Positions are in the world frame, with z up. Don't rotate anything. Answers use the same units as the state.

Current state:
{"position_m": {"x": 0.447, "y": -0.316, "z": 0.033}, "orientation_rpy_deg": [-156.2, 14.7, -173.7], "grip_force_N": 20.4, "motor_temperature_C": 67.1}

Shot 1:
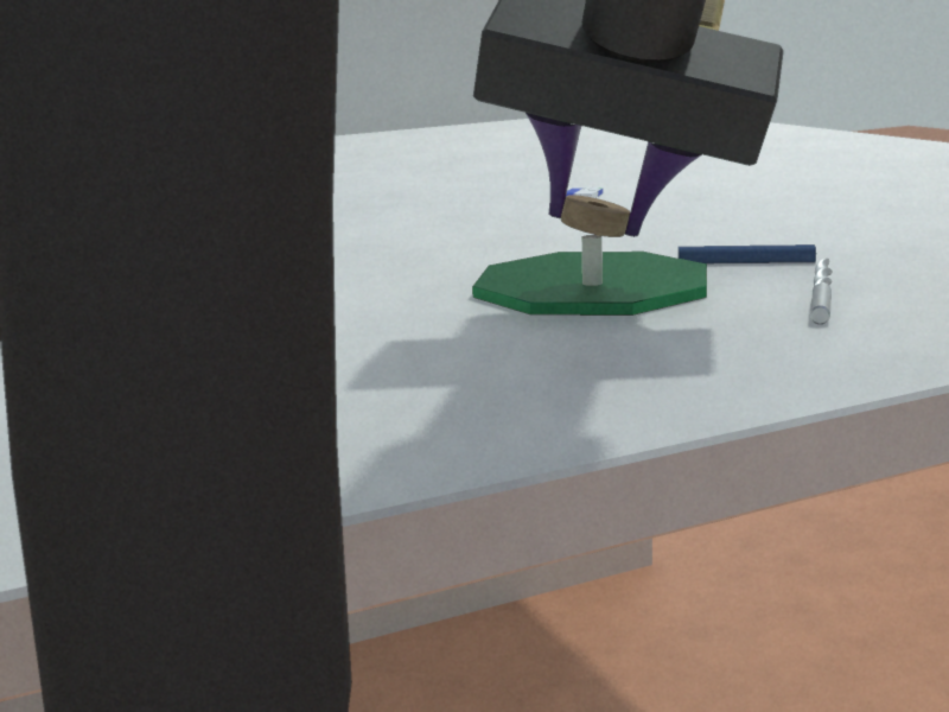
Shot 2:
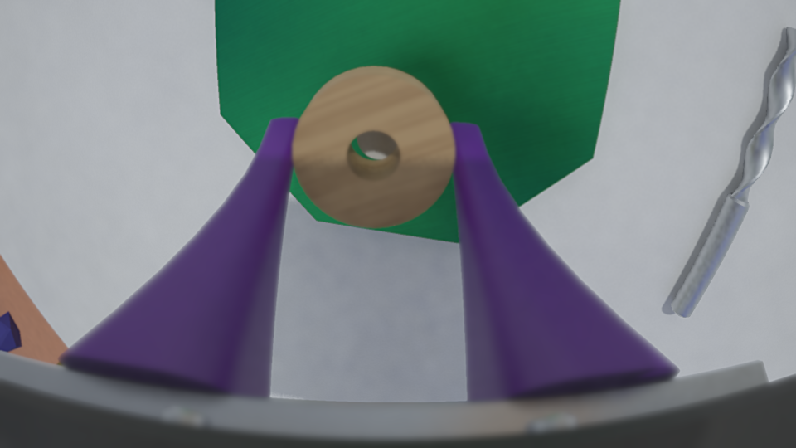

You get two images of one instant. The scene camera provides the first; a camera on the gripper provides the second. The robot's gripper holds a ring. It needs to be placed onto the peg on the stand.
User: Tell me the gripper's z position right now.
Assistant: 0.033

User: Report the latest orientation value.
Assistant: [-156.2, 14.7, -173.7]
